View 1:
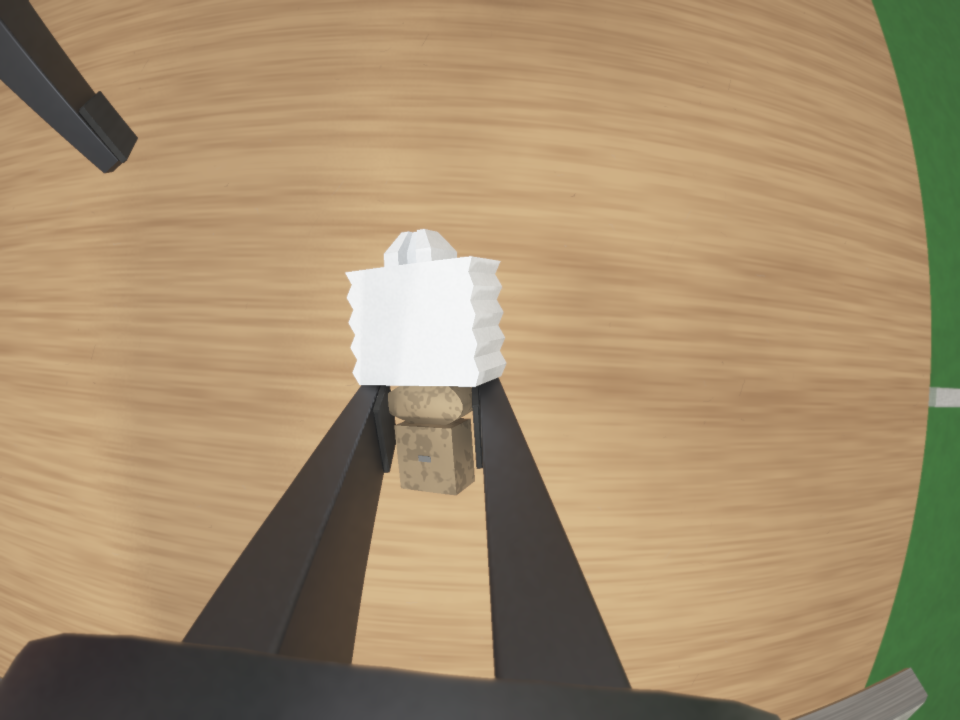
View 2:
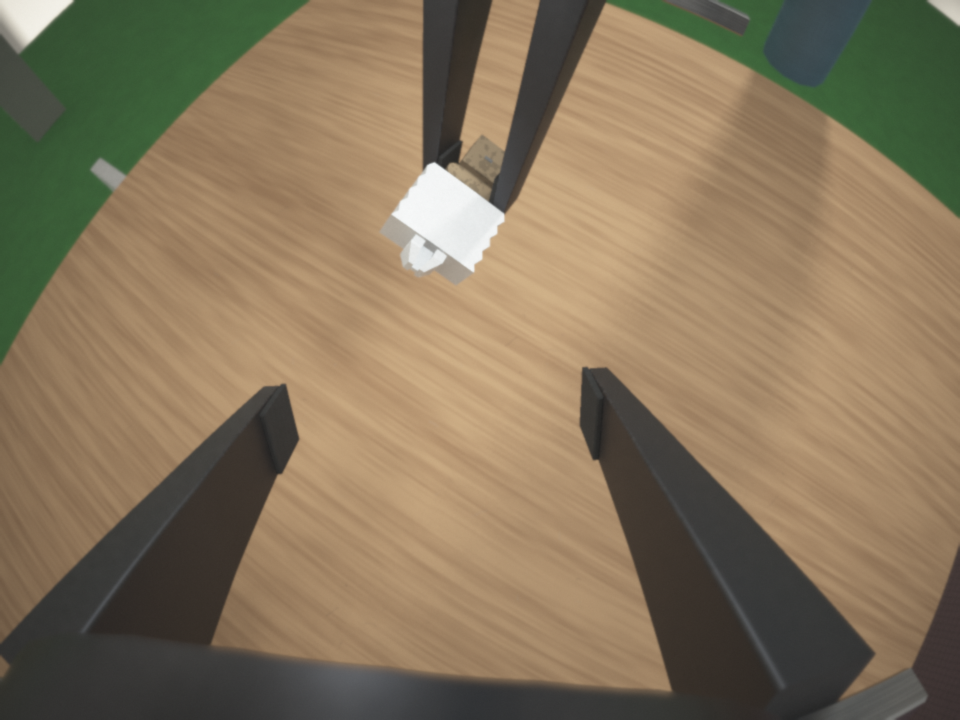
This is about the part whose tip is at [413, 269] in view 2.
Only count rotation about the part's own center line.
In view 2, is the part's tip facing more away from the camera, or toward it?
toward

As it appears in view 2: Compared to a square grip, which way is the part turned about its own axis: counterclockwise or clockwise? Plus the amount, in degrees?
clockwise, 25°

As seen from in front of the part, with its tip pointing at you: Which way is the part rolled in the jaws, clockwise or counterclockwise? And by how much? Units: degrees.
clockwise, 25°

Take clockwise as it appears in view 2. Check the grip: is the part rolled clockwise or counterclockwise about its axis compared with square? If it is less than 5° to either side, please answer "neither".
clockwise

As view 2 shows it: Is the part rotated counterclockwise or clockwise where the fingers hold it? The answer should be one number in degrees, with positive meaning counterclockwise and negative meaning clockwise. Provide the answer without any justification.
-25
